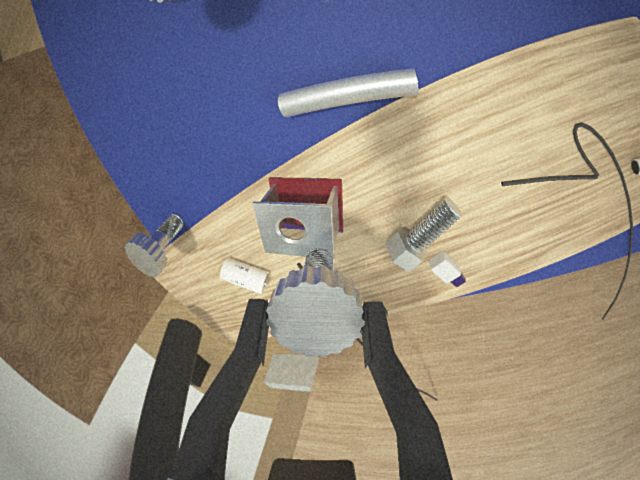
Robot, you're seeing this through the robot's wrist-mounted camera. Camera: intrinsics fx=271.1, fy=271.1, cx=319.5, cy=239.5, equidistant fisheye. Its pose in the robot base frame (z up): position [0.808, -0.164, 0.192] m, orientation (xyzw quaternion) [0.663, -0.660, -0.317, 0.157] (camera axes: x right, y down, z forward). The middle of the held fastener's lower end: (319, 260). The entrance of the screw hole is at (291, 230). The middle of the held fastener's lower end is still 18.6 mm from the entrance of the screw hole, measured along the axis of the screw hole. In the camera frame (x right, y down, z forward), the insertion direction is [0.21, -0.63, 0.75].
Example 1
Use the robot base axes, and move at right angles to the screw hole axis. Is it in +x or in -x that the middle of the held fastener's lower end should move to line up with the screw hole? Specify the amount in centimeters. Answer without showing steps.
0.97 cm +x
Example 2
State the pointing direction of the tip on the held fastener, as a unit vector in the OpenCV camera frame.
[0.03, -0.38, 0.92]
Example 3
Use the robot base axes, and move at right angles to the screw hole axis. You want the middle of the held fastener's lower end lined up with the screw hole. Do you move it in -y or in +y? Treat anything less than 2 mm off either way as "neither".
+y
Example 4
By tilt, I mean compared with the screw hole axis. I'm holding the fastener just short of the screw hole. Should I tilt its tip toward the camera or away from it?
Toward the camera.
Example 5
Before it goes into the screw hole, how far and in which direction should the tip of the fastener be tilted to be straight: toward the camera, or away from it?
19.8° toward the camera
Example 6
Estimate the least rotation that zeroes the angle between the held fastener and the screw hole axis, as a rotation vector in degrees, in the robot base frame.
[-11, -17, 0]
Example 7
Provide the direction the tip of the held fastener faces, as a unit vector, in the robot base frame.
[-0.28, 0.19, -0.94]
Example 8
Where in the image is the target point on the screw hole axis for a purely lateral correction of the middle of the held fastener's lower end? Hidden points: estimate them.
(283, 246)
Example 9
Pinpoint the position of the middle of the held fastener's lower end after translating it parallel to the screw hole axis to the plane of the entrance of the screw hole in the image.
(324, 243)
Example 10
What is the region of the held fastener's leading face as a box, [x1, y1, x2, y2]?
[306, 248, 332, 271]
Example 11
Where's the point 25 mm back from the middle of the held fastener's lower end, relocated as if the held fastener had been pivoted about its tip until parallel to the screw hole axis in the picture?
(310, 286)
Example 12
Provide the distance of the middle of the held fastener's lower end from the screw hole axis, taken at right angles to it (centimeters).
2.67
